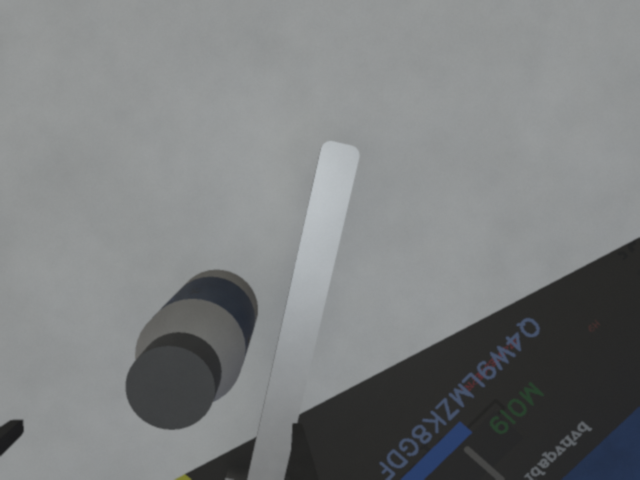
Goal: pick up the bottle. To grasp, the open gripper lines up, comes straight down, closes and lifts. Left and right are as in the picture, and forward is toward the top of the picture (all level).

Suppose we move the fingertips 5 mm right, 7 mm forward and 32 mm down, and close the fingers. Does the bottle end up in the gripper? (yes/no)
yes

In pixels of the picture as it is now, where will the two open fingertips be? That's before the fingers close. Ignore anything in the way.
(86, 361) and (309, 365)

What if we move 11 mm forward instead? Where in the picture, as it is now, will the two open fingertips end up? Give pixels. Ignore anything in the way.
(20, 392) and (291, 396)
